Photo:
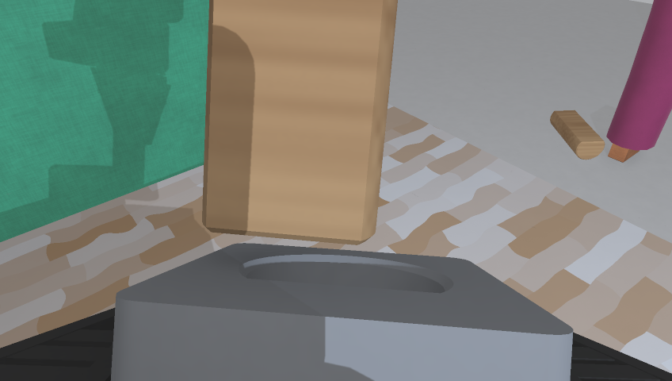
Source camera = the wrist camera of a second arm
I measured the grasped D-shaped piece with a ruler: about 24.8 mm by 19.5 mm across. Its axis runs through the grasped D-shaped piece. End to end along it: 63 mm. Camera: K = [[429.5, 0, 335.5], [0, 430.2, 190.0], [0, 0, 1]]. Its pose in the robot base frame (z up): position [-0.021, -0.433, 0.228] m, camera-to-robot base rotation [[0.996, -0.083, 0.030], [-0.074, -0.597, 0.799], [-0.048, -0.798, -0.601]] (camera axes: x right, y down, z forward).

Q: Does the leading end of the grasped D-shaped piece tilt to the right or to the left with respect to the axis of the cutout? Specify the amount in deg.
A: 1° left

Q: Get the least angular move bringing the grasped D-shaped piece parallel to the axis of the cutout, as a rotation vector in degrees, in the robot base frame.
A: [-8, 0, 1]

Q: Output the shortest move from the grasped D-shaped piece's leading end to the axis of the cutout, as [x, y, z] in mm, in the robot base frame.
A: [7.9, -6.0, 3.0]

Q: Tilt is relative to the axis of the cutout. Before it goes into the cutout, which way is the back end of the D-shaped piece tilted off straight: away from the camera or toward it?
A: The back end is tilted 9° toward the camera.

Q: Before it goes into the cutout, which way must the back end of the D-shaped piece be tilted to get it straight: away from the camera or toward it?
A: The back end must be tilted 9° away from the camera.

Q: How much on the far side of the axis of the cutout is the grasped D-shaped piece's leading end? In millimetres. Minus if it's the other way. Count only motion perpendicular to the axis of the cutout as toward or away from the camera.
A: 6.6

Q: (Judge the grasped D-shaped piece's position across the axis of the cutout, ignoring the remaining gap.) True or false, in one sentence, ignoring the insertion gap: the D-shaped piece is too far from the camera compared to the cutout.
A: True, it is too far from the camera.

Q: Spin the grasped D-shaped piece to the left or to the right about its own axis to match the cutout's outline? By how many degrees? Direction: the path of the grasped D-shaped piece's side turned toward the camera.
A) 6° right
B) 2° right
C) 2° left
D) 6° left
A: C

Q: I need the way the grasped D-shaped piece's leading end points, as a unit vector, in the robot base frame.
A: [-0.16, -0.46, -0.87]
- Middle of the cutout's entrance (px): (345, 271)
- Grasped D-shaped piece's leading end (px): (290, 227)
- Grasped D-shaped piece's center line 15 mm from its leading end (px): (297, 124)
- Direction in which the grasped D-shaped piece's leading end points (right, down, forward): [-0.08, 0.99, 0.15]
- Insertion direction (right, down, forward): [-0.06, 1.00, 0.00]
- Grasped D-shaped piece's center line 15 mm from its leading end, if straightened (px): (296, 125)
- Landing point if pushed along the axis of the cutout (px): (288, 259)
